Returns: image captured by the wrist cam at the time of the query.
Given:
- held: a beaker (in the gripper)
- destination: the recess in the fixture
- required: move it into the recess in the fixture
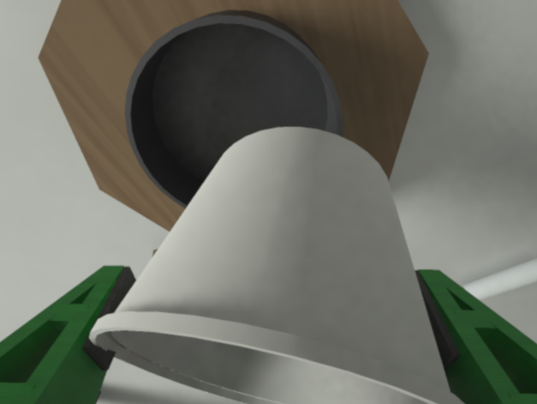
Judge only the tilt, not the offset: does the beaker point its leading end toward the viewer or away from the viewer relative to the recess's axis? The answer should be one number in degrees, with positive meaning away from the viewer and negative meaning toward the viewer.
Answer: -12
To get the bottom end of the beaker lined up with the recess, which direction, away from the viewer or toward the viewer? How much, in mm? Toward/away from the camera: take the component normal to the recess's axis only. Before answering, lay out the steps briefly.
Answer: Leading end at (296, 202), recess at (235, 143)
Gap along the axis ≈ 15.8 mm
Pushed straight in, it lands at (293, 174)
Its miss has a component of 28.7 px away from the viewer
Scale that way ≈ 2.62 px/mm
Offset = 28.7 / 2.62 = 11.0 mm
So: toward, 11.0 mm
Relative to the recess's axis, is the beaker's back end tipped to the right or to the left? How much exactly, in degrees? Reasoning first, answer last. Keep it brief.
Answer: Leading end at (296, 202)
30 mm back along its center line: (280, 294)
If it were straight, that would be at (306, 284)
The difference has a component of 23.2 px to the left
At about 4.35 px/mm, that's 23.2 / 4.35 = 5.3 mm
Its back end leans asin(5.3 / 30) = 10° that way, so its leading end points to the right
So: left, 10°
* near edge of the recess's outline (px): (230, 23)
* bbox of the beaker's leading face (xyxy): [214, 127, 390, 250]
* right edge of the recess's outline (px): (335, 147)
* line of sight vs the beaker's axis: 48°
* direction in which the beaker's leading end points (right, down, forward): [0.20, -0.74, 0.64]
